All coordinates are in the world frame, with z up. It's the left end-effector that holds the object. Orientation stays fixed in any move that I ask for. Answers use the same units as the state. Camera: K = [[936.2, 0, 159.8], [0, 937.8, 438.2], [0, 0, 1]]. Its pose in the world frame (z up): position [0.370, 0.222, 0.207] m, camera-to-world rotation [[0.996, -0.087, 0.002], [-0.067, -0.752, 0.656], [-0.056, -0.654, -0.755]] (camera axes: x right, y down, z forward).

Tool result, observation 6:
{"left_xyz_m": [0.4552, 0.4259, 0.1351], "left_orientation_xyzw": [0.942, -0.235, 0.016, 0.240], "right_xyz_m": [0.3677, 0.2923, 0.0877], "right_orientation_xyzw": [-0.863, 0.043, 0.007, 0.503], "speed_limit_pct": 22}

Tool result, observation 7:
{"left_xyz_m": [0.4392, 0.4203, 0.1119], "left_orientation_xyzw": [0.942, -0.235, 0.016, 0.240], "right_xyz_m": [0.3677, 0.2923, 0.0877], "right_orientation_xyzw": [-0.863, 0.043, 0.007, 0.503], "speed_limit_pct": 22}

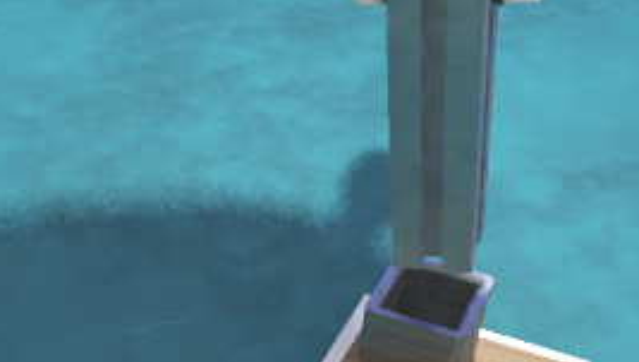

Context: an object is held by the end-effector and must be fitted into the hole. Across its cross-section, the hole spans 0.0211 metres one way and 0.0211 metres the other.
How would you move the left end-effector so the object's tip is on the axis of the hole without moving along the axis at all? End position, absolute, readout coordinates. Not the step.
[0.4381, 0.4168, 0.1119]
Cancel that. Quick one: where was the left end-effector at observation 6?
[0.4552, 0.4259, 0.1351]
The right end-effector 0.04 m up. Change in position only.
[0.0000, 0.0000, 0.0400]
